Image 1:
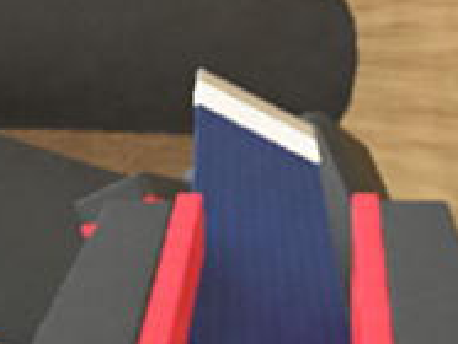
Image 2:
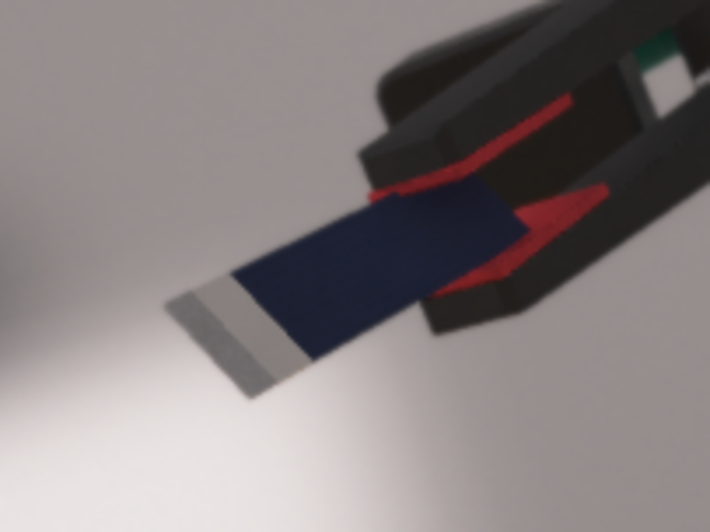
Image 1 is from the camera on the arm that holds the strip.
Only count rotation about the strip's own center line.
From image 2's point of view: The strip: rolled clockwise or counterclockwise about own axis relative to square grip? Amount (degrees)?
30° counterclockwise
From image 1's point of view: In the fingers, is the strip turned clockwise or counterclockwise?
Clockwise
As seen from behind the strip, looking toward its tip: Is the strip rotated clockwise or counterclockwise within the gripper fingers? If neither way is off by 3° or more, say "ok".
Clockwise
